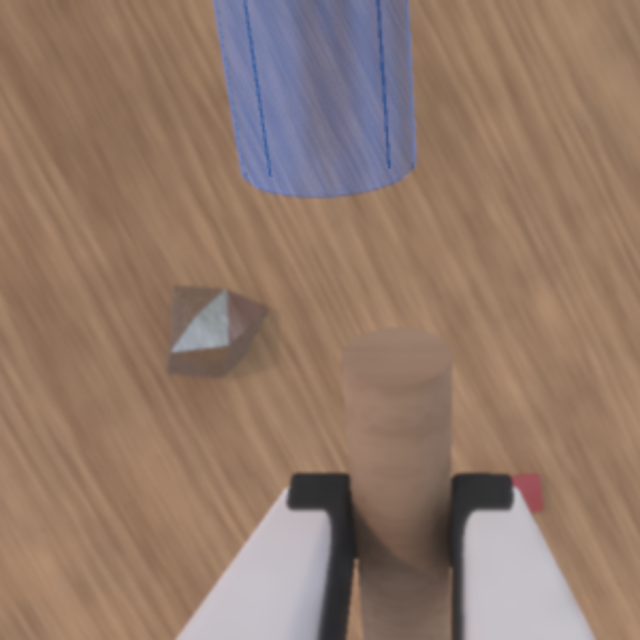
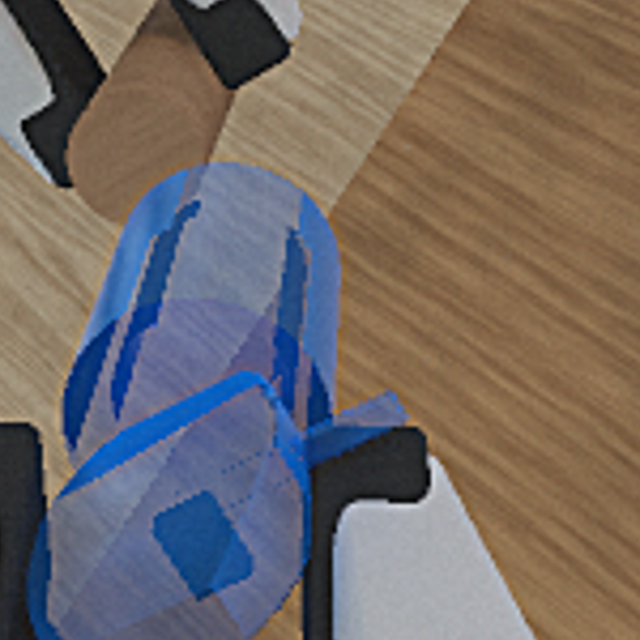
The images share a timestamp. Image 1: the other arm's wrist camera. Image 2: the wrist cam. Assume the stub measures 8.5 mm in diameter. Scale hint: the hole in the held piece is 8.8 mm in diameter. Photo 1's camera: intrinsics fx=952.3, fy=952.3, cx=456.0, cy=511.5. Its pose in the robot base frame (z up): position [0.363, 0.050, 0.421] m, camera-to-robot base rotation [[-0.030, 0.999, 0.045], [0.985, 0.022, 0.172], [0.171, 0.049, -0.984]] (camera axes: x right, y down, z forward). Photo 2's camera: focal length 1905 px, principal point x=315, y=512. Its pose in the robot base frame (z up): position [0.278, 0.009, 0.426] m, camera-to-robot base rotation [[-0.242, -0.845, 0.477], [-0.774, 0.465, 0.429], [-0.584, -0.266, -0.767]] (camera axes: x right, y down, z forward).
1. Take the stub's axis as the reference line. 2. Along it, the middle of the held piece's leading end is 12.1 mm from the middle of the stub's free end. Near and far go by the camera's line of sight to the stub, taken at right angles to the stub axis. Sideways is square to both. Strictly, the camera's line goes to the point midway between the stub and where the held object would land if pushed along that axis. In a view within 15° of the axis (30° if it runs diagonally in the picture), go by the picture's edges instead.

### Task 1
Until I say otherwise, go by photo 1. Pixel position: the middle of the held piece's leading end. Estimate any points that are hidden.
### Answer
x=329, y=167
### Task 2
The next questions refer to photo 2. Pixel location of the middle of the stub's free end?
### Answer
x=134, y=161
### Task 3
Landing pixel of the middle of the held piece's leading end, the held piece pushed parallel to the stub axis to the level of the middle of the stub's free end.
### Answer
x=249, y=202
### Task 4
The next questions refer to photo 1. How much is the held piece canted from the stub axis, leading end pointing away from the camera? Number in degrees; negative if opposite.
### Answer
-1
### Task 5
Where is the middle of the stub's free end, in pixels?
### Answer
x=397, y=355
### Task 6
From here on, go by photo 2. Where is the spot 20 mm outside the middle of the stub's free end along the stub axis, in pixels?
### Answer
x=77, y=274
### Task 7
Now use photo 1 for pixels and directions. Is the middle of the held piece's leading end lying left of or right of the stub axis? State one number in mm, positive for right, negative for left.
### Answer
-4.2
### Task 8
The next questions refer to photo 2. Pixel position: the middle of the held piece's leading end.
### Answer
x=228, y=269
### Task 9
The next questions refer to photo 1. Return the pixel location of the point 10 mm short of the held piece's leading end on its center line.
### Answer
x=313, y=15
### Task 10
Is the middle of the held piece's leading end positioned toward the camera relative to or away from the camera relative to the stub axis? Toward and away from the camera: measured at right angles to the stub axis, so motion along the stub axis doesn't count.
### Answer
Away
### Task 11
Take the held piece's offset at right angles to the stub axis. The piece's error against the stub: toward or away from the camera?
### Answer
Away
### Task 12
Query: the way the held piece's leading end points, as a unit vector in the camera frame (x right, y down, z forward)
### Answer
[0.02, 0.78, 0.63]
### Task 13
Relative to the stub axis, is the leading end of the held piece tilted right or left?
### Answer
Right
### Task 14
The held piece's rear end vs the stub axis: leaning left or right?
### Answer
Left
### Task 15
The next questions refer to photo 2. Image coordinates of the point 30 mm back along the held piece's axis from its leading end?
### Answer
x=178, y=513
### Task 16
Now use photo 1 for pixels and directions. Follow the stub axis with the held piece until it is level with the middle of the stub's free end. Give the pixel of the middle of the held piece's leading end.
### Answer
x=341, y=317
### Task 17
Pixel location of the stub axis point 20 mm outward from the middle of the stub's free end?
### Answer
x=387, y=76
